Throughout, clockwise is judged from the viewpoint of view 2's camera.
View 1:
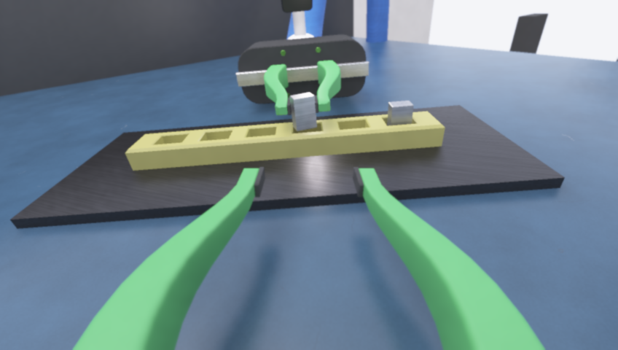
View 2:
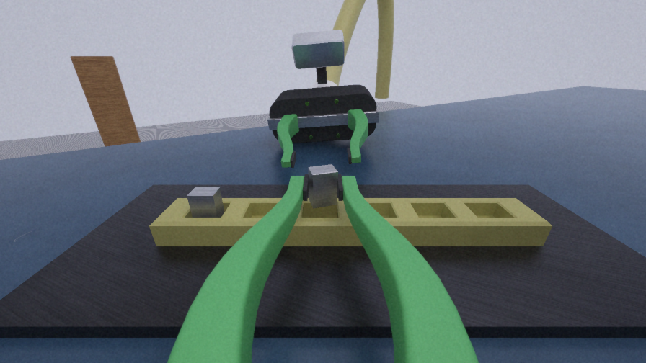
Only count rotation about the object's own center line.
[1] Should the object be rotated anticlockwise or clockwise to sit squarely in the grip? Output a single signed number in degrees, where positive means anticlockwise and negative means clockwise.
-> -17
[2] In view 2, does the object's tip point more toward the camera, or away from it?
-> away
